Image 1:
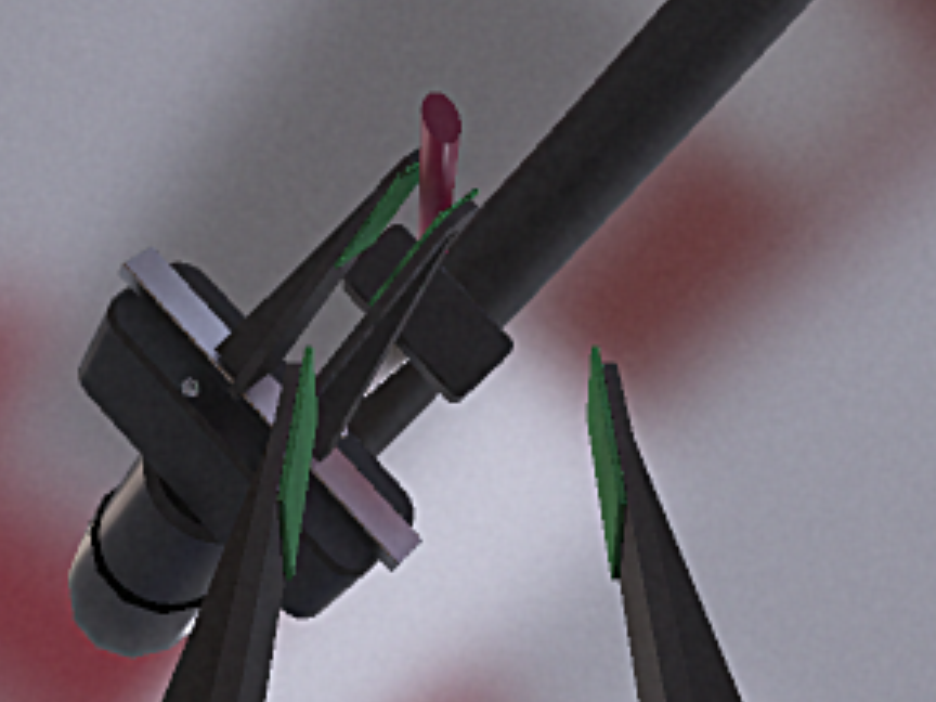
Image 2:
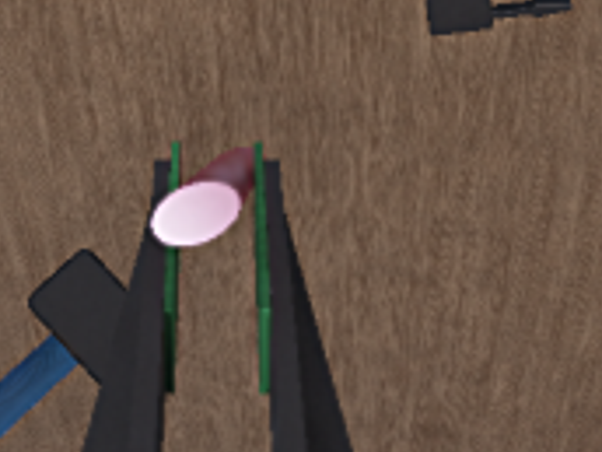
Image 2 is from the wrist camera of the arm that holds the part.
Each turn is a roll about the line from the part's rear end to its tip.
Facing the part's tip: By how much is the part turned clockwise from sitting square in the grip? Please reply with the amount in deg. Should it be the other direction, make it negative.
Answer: 22

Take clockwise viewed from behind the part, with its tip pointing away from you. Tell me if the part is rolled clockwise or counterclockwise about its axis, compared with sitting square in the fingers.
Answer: Counterclockwise

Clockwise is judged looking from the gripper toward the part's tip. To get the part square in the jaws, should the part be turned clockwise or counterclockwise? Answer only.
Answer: Clockwise

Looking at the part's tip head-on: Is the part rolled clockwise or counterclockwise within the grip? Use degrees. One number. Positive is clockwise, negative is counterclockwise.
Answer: 22
